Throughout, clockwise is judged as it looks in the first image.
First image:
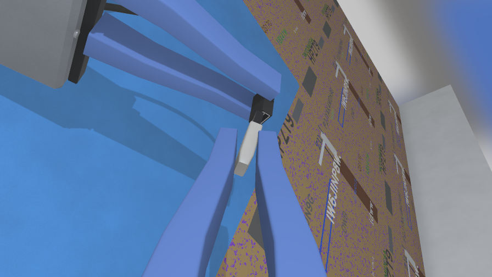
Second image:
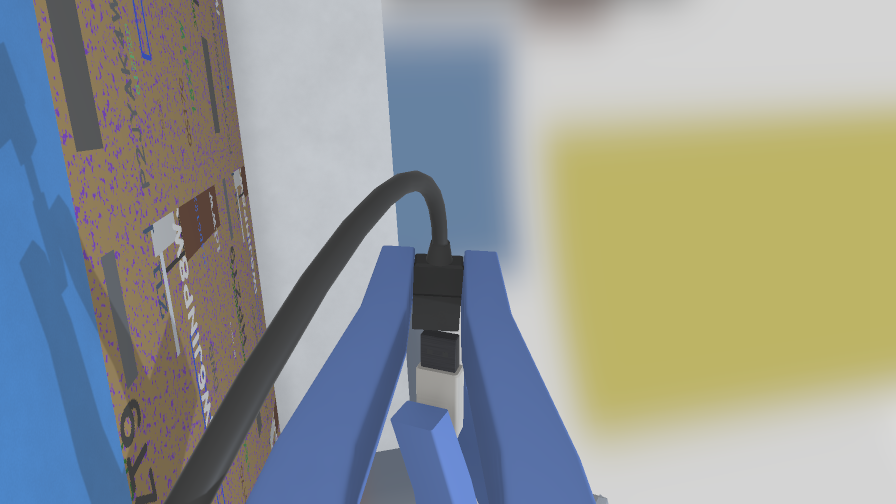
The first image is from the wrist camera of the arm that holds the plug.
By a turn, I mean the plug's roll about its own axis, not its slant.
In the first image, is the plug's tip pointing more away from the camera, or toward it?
away
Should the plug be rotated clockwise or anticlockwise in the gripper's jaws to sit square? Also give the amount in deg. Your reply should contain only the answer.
anticlockwise, 13.6 degrees
